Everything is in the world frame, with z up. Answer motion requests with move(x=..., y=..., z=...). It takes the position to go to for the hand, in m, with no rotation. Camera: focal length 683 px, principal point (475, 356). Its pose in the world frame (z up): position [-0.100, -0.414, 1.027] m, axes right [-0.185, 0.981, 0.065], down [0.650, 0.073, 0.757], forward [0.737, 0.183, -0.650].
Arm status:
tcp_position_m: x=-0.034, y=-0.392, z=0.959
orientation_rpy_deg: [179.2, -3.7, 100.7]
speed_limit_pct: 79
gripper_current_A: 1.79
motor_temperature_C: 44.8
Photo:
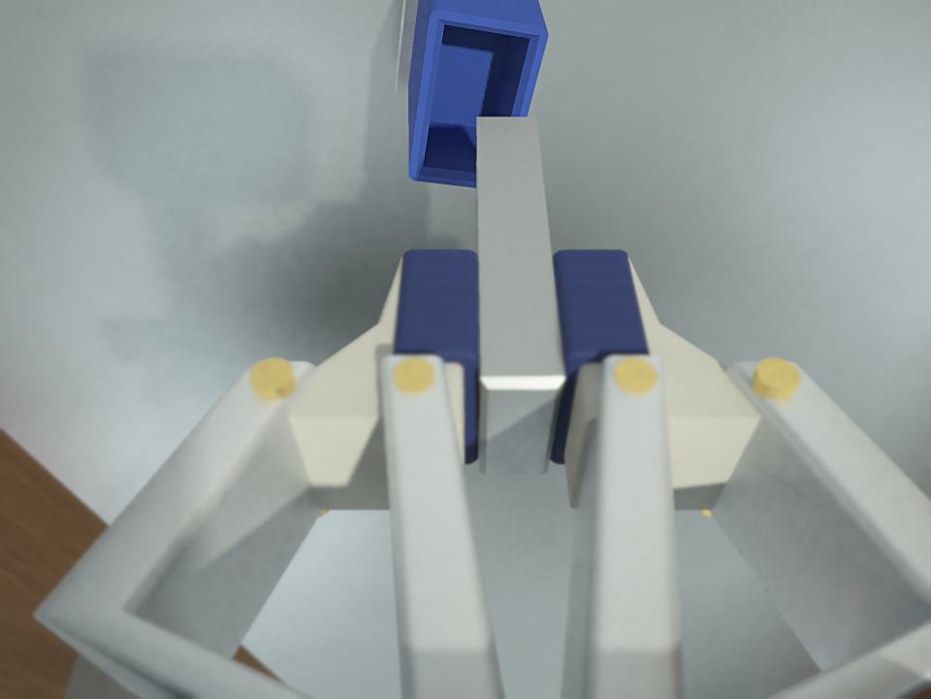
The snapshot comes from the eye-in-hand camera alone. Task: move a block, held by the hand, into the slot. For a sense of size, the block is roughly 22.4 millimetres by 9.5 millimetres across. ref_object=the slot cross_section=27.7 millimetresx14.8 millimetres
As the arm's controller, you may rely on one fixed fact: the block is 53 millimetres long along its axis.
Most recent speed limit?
79%
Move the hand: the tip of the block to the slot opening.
move(x=-0.036, y=-0.397, z=0.944)
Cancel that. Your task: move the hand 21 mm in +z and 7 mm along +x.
move(x=-0.027, y=-0.392, z=0.980)
